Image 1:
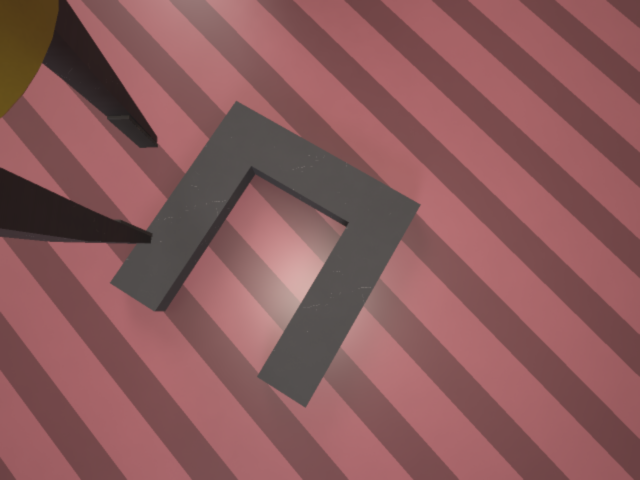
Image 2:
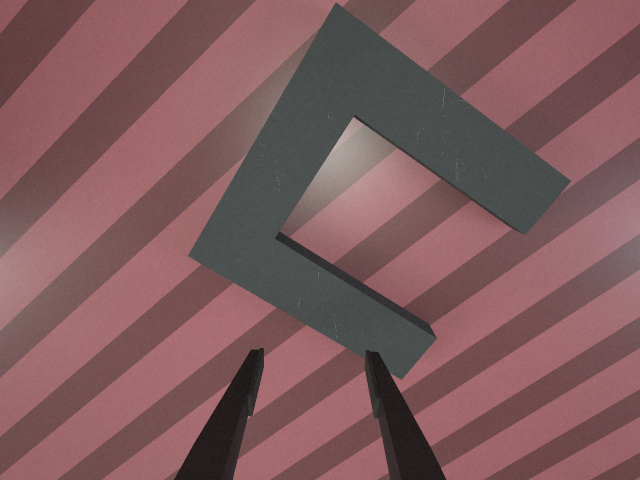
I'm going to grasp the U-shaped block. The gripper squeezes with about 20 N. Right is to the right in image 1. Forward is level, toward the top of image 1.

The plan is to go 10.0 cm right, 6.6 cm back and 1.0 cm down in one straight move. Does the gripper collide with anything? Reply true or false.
false
